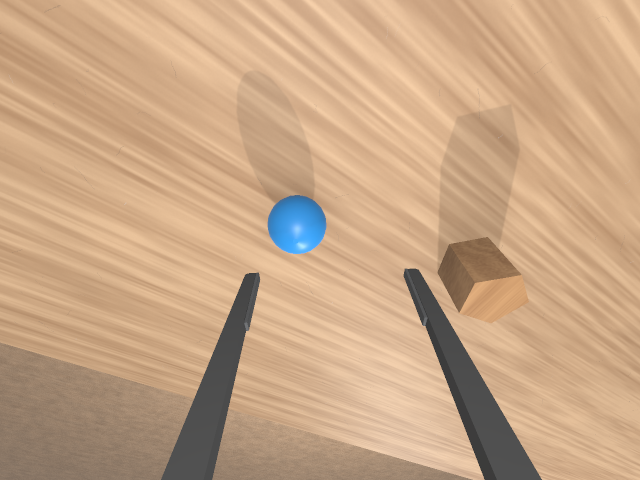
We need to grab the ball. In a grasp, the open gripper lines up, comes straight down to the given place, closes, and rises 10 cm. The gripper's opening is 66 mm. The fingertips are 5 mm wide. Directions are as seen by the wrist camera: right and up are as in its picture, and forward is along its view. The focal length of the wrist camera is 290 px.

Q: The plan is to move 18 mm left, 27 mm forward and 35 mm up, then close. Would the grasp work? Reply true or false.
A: false
